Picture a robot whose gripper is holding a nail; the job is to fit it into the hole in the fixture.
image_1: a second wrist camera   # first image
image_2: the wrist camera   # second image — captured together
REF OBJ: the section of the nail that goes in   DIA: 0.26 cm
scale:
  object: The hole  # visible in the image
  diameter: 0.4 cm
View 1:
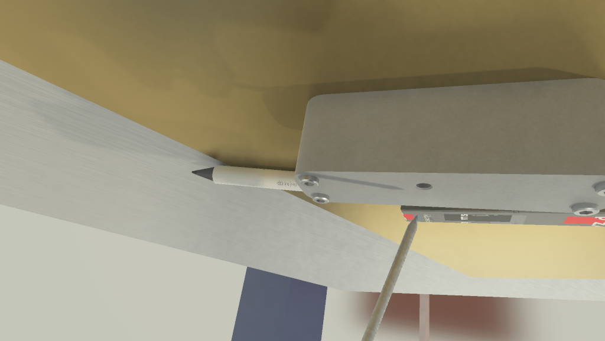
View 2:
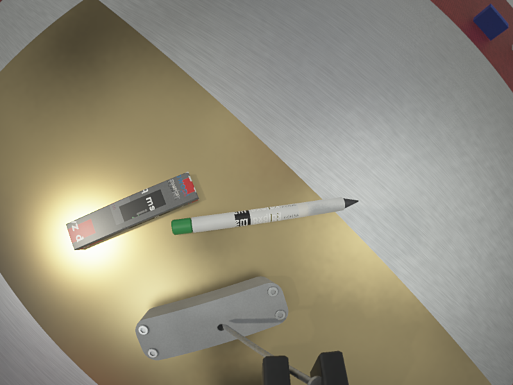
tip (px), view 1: (417, 215)
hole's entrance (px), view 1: (423, 186)
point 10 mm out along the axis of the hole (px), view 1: (423, 220)
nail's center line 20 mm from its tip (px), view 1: (391, 280)
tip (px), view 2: (222, 324)
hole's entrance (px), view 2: (221, 327)
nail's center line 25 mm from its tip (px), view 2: (244, 340)
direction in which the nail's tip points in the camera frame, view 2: [-0.49, 0.14, 0.86]
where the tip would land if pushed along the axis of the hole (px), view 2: (221, 320)
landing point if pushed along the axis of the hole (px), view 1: (417, 191)
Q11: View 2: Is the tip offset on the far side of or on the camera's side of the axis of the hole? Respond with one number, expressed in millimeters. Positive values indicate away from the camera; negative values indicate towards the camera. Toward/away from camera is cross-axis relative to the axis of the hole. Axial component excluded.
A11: -4.0
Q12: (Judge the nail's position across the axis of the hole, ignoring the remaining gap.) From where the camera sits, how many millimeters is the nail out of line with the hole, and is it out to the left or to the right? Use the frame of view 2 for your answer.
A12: 1.0 mm, to the right
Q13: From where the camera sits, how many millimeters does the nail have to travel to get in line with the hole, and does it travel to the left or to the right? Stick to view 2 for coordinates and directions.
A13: 1.0 mm, to the left
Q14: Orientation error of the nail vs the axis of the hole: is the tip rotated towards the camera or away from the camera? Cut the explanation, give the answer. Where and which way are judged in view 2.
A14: towards
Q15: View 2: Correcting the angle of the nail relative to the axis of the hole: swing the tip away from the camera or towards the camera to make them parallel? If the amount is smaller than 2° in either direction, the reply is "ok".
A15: away
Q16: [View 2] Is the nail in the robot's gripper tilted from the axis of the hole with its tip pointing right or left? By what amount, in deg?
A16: 19° left
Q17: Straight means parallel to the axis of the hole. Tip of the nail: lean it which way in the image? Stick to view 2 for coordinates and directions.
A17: Right
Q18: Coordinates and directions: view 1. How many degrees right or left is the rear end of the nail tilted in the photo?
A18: 18° left.
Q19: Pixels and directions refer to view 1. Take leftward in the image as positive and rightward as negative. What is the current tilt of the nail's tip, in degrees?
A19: -18°
